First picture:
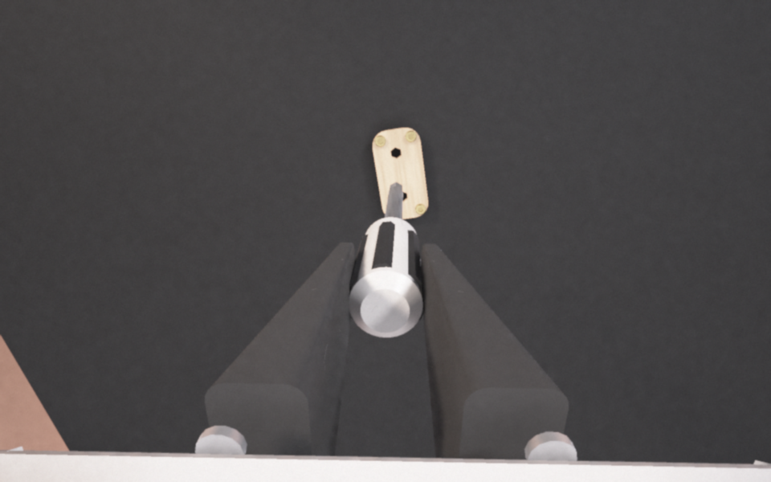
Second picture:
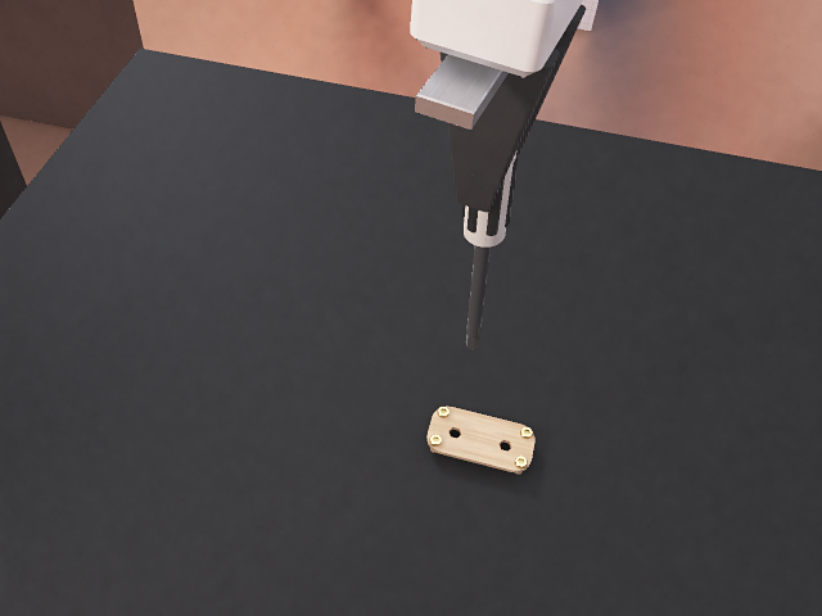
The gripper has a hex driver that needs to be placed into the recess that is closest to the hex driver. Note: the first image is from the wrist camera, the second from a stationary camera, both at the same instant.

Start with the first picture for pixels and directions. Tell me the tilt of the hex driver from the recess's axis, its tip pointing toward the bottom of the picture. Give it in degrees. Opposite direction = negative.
3
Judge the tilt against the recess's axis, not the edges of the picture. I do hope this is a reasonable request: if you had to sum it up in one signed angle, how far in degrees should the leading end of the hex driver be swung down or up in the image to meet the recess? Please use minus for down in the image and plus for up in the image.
+3°
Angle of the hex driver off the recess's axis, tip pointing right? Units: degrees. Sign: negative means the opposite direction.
2
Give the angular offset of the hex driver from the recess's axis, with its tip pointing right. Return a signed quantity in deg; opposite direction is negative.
2
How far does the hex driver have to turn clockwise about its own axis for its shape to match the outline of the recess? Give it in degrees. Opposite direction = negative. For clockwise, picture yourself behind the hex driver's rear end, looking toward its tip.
-9
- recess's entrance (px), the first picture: (396, 153)
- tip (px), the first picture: (396, 188)
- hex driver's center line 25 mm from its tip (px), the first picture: (394, 202)
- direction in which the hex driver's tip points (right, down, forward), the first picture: [0.05, -0.33, 0.94]
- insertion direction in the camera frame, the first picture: [0.02, -0.38, 0.93]
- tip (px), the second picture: (472, 345)
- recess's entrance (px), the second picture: (455, 432)
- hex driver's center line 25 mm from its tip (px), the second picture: (475, 311)
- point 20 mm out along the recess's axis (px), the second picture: (458, 413)
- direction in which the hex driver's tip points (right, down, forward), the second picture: [0.00, 0.64, 0.77]
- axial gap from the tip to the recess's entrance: 81.0 mm
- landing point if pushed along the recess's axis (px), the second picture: (454, 433)
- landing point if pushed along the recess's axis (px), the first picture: (394, 153)
